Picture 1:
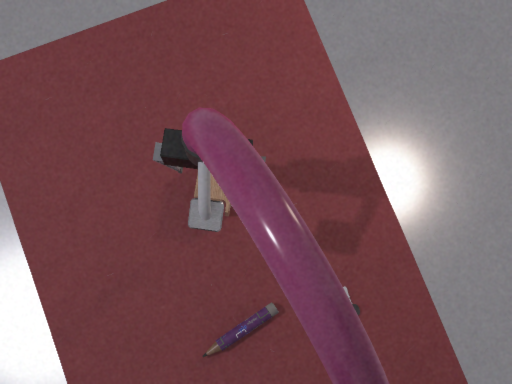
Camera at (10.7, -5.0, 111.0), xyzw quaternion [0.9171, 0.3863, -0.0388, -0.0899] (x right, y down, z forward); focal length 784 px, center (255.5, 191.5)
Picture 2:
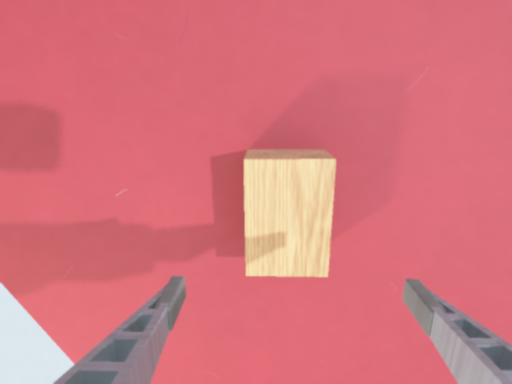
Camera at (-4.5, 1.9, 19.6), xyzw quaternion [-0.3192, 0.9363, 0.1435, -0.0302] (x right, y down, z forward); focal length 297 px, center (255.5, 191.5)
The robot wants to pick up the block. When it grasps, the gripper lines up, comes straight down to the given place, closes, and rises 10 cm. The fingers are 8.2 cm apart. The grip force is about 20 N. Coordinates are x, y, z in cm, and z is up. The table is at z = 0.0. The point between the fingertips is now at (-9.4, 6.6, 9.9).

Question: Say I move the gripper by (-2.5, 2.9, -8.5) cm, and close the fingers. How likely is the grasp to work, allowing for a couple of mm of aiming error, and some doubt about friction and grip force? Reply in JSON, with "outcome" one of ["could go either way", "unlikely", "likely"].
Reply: {"outcome": "could go either way"}

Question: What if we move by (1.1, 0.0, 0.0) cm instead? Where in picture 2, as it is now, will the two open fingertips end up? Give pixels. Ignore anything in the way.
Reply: (161, 270) and (380, 272)

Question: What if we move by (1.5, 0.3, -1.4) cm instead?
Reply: (161, 251) and (356, 252)

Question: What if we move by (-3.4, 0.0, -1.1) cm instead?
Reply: (257, 314) and (449, 317)

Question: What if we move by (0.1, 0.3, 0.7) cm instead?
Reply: (174, 301) and (404, 304)

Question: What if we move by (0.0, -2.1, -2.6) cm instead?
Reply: (225, 221) and (410, 221)

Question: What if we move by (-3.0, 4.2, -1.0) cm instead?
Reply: (195, 369) and (374, 373)

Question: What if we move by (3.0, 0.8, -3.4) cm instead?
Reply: (143, 223) and (313, 224)
